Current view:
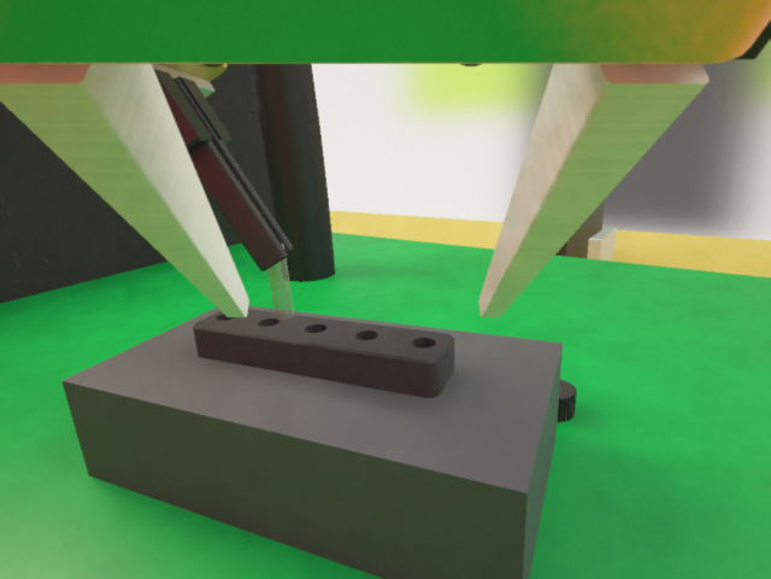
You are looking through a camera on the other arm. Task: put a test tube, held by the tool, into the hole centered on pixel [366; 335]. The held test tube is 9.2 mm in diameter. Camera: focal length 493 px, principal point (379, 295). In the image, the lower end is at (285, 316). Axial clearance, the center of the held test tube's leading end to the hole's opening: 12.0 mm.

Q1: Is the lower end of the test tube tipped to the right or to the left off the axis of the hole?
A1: right
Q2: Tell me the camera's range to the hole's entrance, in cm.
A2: 24.2 cm
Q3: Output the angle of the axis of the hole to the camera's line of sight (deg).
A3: 67.0°
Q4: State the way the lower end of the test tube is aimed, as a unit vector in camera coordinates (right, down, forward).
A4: [0.10, 0.95, 0.29]
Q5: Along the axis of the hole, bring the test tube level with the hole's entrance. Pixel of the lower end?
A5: (288, 340)
